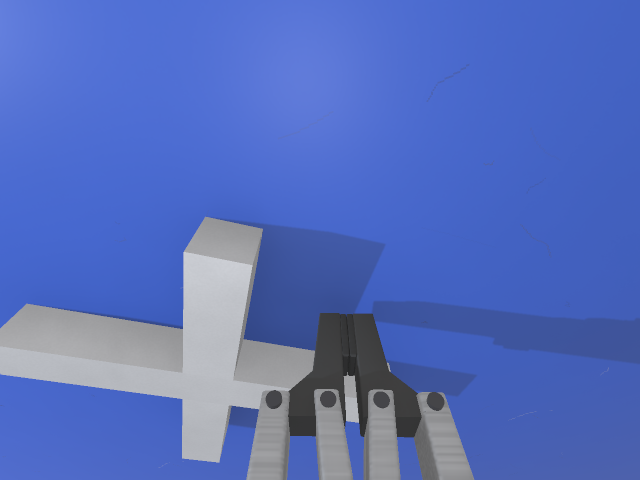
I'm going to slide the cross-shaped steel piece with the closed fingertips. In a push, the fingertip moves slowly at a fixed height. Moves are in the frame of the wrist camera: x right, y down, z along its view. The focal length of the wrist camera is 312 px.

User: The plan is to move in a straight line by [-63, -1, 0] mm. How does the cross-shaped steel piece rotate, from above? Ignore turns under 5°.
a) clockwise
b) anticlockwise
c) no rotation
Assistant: b

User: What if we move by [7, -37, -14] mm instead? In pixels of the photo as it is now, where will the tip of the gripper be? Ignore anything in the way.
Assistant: [368, 224]
